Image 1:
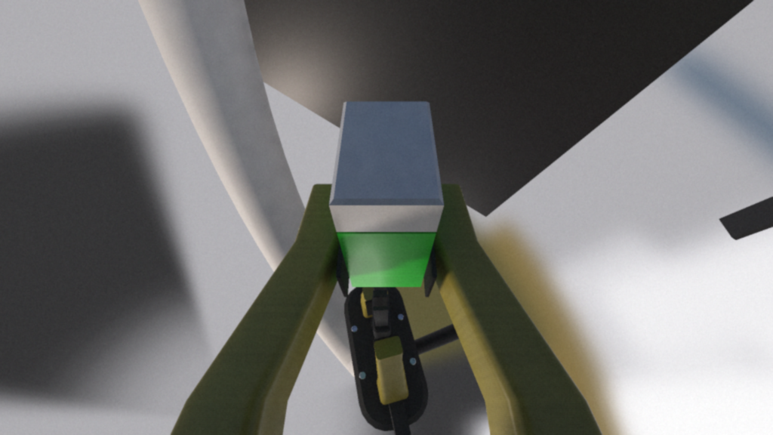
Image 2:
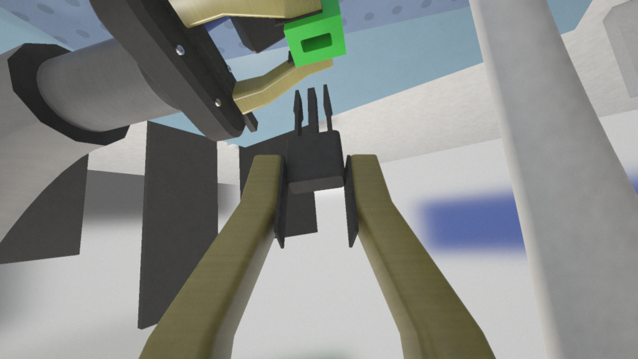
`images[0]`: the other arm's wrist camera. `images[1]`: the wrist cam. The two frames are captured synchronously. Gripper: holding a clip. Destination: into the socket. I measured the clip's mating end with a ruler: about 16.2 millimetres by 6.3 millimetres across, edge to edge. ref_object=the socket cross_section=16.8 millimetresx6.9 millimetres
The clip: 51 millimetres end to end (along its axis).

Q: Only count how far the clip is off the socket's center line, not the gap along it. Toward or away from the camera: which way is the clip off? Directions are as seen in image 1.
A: Toward the camera
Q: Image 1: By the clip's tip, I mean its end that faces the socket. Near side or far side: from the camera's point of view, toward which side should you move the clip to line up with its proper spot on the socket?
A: Far side
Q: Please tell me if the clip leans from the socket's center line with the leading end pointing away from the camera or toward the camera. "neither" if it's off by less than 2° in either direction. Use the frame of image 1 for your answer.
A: neither
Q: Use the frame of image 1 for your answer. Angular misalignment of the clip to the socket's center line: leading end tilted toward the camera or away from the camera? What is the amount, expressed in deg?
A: toward, 1°
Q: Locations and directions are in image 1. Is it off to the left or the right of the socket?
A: left
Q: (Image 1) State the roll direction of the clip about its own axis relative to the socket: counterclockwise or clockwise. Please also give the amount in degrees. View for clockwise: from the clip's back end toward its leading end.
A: clockwise, 3°
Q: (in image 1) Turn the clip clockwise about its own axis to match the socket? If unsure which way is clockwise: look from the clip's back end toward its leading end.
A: no
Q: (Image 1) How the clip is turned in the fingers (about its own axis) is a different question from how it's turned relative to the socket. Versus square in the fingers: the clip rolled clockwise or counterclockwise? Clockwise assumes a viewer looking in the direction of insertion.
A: counterclockwise
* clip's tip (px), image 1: [380, 293]
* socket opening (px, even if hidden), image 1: [386, 242]
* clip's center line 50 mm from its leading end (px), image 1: [381, 320]
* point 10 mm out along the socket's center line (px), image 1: [386, 256]
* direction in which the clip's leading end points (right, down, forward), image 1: [0.00, -0.55, -0.84]
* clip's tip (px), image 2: [312, 93]
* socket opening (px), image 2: [316, 43]
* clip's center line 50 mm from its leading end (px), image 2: [316, 183]
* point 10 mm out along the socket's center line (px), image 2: [316, 52]
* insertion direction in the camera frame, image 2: [-0.03, -0.83, 0.56]
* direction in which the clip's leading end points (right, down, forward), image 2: [-0.04, -0.82, 0.56]
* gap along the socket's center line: 39 mm
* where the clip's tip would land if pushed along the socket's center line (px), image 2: [311, 49]
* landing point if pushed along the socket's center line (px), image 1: [377, 252]
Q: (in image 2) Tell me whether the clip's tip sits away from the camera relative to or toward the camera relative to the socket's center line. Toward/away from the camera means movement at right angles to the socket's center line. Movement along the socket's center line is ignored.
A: away
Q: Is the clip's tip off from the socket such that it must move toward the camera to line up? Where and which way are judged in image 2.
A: yes
